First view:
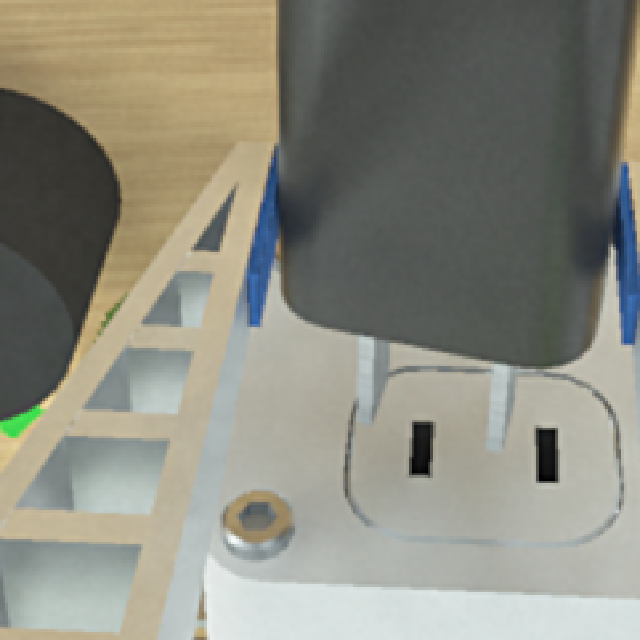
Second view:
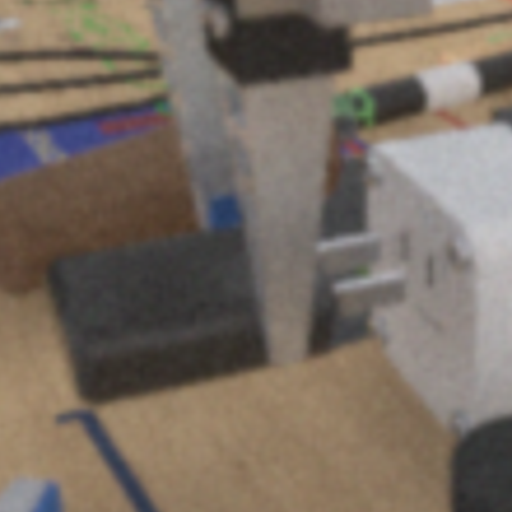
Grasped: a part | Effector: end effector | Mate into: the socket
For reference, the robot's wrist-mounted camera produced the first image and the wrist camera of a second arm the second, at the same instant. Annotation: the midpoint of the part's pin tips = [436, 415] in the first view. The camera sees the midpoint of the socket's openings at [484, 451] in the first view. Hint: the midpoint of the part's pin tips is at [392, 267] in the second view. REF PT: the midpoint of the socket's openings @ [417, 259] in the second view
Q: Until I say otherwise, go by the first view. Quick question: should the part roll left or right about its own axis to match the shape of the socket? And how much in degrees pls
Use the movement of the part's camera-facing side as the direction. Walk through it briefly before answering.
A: Across its leading end, its midline runs from [365, 400] to [507, 430]
Matched to the socket, that would run from [363, 411] to [509, 419]
So it's rolled about 11° left
Answer: 11° right
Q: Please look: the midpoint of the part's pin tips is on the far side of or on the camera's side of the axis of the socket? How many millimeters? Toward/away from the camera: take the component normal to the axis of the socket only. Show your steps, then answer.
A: The first view: leading end at [436, 415], socket at [484, 451]
The second view: leading end at [392, 267], socket at [417, 259]
Let g be the gap along the axis, d the offset away from the first view's camera, and s the offset to the right in the first view
s ≈ -5.0 mm
In the first view it looks 2.9 mm out along the axis: 0.66 g + 0.75 d + 0.02 s = 2.9
In the second view it looks 4.9 mm out along the axis: 0.94 g + 0.17 d + 0.3 s = 4.9
Solving: g = 7.2 mm, d = -2.4 mm
Answer: 2.4 mm to the camera's side
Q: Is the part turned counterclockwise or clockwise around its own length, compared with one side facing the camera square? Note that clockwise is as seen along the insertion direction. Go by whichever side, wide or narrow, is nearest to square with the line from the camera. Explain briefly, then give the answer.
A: Across its leading end, its midline runs from [365, 400] to [507, 430]
Square to the camera, that would run from [363, 411] to [509, 419]
So it's rolled about 11° clockwise
Answer: Clockwise
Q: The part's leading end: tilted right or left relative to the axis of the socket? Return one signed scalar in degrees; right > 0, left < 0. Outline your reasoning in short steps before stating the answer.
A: Leading end at [436, 415]
30 mm back along its center line: [450, 175]
If it were straight, that would be at [449, 174]
The difference has a component of 1.5 px right
At about 11.48 px/mm, that's 1.5 / 11.48 = 0.1 mm
Its back end leans asin(0.1 / 30) = 0° that way
Answer: 0
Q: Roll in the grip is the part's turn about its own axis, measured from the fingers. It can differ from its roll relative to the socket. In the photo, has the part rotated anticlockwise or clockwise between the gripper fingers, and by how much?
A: It has rotated 11° clockwise between the fingers.
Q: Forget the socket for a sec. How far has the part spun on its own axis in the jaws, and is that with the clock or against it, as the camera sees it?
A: 11 degrees with the clock
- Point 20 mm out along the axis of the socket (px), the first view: [495, 305]
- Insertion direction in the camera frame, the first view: [-0.05, 0.86, 0.51]
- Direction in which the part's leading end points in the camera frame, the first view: [-0.06, 0.85, 0.52]
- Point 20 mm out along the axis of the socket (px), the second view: [319, 280]
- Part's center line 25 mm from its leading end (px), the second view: [263, 293]
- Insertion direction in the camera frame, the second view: [0.89, -0.21, 0.40]
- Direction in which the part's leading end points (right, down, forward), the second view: [0.90, -0.21, 0.39]
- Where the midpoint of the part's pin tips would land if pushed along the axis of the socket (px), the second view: [428, 259]
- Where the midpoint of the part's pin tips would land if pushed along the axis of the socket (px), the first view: [433, 466]
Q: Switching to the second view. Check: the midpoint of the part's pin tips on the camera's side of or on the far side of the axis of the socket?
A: Camera's side
